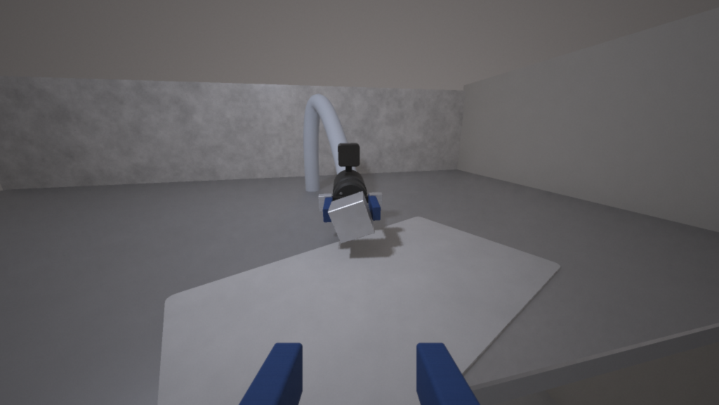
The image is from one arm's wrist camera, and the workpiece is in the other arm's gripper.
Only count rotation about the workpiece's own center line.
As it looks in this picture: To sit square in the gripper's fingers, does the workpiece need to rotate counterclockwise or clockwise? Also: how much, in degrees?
Clockwise, 19 degrees

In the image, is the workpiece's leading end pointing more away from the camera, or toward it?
Toward
